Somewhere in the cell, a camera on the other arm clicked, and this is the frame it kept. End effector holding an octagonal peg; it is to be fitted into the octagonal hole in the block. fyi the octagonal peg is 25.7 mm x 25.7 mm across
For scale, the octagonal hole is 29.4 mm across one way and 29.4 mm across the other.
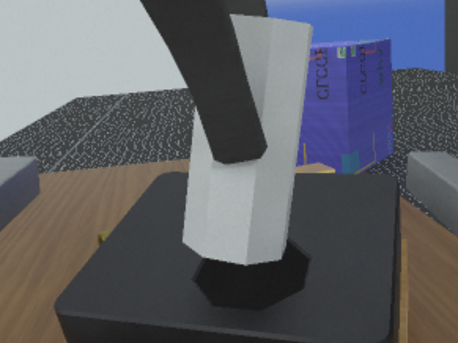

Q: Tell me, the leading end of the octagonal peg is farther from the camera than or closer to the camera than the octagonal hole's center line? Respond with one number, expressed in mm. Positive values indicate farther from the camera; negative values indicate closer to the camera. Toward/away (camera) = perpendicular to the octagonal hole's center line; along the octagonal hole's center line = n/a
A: 0
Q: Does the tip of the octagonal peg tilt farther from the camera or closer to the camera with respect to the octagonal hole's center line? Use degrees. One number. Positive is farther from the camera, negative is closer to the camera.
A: -15
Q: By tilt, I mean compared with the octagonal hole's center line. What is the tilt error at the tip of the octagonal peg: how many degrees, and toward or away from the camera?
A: 15° toward the camera
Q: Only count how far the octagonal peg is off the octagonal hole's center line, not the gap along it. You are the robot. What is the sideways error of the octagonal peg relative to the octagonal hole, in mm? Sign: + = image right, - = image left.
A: -3 mm
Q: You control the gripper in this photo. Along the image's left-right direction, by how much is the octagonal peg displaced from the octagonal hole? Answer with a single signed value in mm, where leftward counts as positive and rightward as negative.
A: +3 mm
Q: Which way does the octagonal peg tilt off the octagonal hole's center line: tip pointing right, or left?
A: left
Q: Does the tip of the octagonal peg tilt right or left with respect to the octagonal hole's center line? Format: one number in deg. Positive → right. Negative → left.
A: -16
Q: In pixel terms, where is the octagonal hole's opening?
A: (252, 268)
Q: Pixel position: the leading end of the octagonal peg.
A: (235, 243)
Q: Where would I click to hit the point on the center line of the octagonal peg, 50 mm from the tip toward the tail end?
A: (256, 52)
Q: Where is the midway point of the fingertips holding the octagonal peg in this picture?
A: (256, 128)
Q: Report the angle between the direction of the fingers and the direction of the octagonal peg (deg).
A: 26 degrees
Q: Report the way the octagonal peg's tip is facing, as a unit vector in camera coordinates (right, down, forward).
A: [-0.10, 0.98, 0.15]
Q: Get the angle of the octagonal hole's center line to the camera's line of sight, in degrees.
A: 52 degrees
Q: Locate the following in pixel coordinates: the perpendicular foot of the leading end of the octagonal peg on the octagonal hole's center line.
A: (247, 240)
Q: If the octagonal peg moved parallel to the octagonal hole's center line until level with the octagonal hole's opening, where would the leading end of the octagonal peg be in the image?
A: (240, 271)
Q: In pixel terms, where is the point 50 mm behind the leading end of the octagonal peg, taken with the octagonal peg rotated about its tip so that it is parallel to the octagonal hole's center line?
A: (201, 62)
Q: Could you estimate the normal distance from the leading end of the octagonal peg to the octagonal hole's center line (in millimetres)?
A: 3 mm
